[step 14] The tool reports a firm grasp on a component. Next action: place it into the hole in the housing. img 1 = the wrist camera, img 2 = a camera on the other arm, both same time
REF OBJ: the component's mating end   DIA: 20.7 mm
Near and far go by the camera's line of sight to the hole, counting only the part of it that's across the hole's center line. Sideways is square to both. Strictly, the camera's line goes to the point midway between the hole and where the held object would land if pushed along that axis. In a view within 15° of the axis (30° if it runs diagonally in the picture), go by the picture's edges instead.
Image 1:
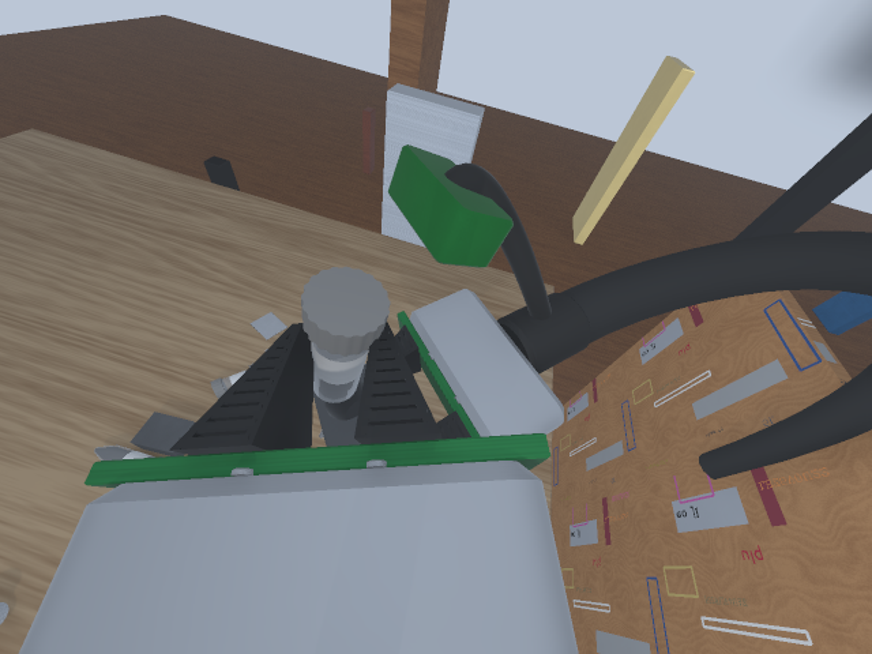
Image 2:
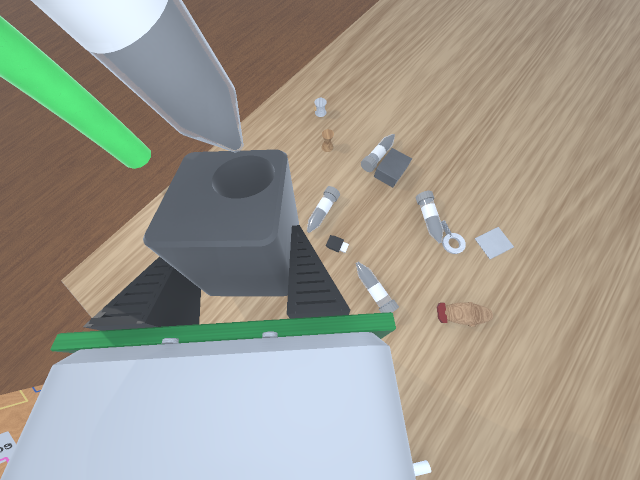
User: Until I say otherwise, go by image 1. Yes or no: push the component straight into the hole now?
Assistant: No. Tilt the component's tail end 22 degrees to the left, pivoting on its tip. Shift the component 3.7 mm to the right and 1.7 mm toward the top of the picture. Then push it straight in.
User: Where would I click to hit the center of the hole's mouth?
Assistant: [346, 397]
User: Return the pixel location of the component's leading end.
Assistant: [333, 395]
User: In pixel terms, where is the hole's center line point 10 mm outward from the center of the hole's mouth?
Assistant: [340, 391]
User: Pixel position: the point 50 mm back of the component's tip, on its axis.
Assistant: [340, 351]
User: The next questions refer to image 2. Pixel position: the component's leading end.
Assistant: [236, 145]
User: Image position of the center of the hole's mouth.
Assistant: [243, 175]
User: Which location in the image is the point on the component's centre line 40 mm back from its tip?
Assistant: [129, 17]
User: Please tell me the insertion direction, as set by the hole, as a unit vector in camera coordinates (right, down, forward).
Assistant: [0.05, 0.53, 0.85]
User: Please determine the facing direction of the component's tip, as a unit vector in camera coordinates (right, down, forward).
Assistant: [0.19, 0.20, 0.96]
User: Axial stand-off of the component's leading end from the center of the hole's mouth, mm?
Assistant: 10.0 mm
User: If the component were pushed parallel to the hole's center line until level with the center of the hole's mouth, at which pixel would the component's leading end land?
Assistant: [245, 168]
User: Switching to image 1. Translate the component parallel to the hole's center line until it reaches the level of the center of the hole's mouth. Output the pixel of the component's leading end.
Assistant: [339, 401]
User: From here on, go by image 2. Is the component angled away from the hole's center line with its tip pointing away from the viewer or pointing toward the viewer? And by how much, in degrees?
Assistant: Away, 16 degrees
